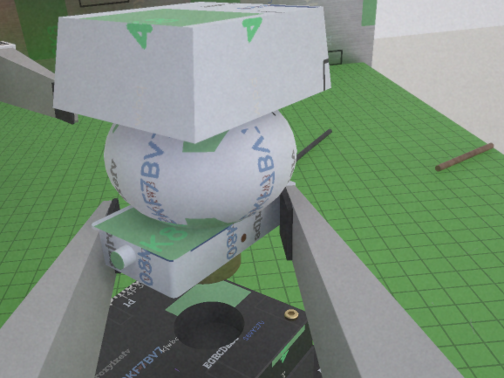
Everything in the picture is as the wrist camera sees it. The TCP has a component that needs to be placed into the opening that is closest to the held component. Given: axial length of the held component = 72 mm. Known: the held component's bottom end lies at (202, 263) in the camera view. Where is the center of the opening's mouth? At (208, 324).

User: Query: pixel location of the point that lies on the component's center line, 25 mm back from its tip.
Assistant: (201, 189)

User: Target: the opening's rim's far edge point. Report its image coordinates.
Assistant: (206, 301)

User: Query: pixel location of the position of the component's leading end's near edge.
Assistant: (204, 284)

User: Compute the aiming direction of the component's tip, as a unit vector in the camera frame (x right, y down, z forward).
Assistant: [0.02, 0.87, 0.48]

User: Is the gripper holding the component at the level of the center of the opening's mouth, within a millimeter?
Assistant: No

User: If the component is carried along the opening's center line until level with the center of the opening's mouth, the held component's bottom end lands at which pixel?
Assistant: (209, 329)

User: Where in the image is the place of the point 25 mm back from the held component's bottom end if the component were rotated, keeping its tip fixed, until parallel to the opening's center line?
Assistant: (194, 191)

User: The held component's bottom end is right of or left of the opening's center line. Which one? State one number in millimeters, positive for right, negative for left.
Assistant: 0.1

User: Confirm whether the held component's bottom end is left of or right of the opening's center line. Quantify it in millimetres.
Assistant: Right, 0.1 mm

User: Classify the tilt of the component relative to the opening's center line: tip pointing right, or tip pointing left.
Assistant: Left

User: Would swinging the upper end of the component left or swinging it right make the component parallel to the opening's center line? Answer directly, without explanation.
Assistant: Left

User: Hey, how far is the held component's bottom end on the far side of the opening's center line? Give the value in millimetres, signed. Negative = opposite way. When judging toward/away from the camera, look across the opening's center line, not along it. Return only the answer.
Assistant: -2.7

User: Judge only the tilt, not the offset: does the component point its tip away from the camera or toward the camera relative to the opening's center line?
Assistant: Toward

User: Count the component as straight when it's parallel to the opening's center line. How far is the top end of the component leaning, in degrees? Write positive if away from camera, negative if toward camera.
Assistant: +2°

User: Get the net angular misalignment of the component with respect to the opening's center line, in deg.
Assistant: 5 deg
